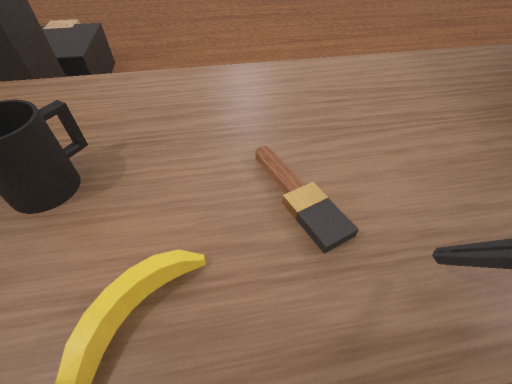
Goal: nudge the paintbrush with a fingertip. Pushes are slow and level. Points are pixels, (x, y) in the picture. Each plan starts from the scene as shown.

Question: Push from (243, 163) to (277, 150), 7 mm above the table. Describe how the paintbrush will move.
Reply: It slides, and turns clockwise by about 20° (seen from above).

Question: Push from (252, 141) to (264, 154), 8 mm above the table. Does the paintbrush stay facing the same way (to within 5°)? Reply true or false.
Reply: true

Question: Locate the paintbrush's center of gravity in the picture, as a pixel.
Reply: (300, 196)

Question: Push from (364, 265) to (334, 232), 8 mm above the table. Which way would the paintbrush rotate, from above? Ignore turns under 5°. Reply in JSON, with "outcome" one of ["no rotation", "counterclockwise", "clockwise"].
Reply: {"outcome": "no rotation"}

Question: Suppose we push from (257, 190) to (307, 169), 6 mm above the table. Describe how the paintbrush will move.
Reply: It slides, and turns clockwise by about 40° (seen from above).

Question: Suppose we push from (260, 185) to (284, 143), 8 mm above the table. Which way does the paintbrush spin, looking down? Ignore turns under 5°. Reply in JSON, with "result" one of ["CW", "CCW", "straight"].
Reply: {"result": "CW"}
